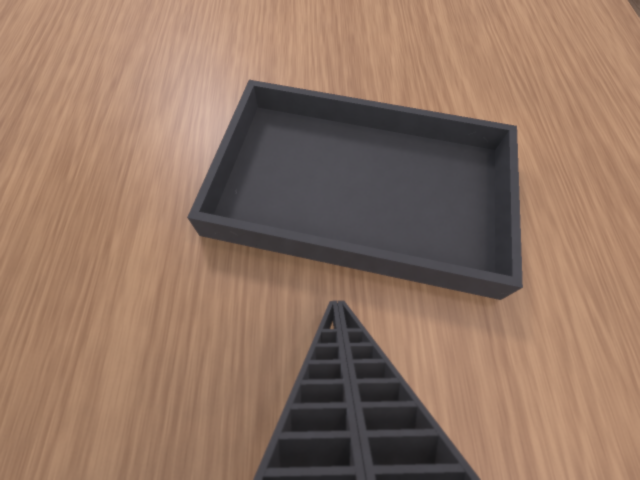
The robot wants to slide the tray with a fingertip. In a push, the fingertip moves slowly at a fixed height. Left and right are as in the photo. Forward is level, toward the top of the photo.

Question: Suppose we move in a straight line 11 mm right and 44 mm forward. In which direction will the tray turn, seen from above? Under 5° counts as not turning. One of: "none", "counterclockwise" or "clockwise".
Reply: none
